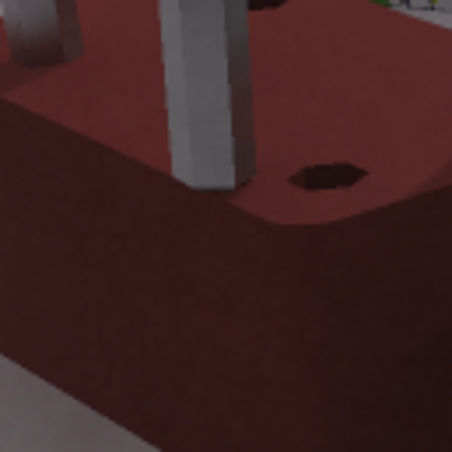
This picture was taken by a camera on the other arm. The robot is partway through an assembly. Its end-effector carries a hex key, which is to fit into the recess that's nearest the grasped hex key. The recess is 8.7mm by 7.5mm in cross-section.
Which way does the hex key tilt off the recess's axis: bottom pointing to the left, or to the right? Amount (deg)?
left, 5 degrees
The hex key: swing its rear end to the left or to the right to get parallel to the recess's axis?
left
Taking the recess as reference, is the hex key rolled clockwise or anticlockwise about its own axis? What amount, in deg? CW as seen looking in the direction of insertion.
clockwise, 2 degrees
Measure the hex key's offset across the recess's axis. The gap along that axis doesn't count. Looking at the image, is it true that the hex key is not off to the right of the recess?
Yes
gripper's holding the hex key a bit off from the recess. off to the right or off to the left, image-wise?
to the left
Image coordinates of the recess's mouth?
x=327, y=176
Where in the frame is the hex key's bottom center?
x=215, y=180
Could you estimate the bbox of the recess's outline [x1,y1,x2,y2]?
[286, 162, 367, 190]
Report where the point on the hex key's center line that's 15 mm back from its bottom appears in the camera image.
x=204, y=30
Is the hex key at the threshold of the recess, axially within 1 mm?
yes
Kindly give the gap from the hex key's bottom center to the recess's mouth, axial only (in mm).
0.4 mm
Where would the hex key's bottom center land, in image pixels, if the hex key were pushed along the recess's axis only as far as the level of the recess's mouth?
x=215, y=184
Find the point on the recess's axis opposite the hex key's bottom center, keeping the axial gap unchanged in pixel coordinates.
x=326, y=172
